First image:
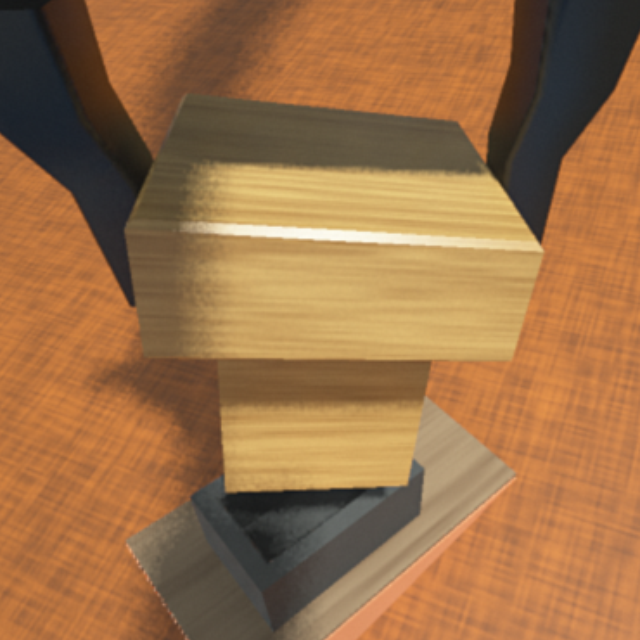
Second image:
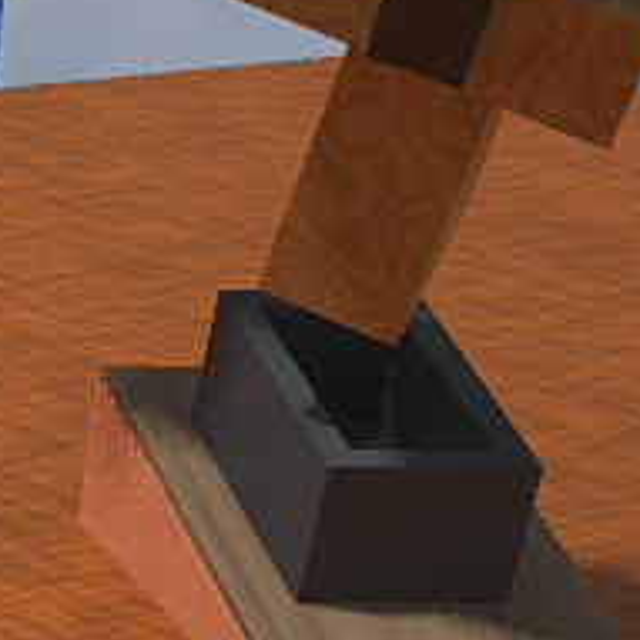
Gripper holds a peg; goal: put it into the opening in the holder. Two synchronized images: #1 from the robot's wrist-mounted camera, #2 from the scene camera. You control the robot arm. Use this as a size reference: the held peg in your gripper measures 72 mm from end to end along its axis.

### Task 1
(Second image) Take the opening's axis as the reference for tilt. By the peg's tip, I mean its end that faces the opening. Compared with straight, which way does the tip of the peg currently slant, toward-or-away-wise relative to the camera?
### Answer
Away from the camera

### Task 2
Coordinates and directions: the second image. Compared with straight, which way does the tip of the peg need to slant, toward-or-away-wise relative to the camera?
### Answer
Toward the camera

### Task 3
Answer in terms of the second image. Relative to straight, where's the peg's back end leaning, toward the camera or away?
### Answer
It's leaning toward the camera.

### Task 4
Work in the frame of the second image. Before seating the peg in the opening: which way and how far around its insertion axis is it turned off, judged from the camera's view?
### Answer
clockwise 34°

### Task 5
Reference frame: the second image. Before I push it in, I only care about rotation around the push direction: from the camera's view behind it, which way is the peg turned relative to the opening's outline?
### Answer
Clockwise

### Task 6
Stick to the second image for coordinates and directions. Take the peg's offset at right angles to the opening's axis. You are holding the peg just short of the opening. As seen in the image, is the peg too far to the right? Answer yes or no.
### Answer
No

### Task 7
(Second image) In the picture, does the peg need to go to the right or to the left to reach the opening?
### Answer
It needs to go to the right.

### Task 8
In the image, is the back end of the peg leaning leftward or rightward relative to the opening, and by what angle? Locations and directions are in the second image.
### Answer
Rightward, 6°

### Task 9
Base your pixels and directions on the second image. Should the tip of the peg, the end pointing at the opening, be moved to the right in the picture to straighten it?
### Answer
Yes

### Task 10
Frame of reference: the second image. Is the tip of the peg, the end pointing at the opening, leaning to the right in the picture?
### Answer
No

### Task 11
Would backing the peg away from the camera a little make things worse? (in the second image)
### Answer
No
